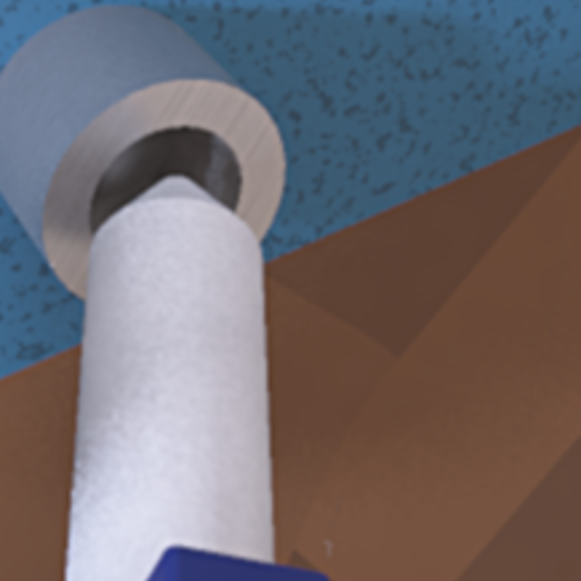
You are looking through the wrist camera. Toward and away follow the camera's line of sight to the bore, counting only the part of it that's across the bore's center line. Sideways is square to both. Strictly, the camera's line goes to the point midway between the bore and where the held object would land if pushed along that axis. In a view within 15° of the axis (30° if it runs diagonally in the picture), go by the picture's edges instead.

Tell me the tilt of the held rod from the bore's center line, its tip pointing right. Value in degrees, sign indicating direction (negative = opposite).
27

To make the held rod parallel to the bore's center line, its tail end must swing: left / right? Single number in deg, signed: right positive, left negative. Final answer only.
27

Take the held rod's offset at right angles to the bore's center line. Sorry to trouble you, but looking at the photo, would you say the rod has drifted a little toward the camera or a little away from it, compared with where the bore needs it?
toward

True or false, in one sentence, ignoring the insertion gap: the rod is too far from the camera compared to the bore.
False, it is not too far from the camera.
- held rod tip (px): [176, 190]
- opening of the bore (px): [167, 201]
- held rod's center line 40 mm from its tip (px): [171, 501]
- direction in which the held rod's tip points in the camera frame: [0.00, -0.75, 0.66]
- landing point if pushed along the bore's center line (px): [172, 186]
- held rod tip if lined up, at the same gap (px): [171, 206]
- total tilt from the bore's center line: 27°
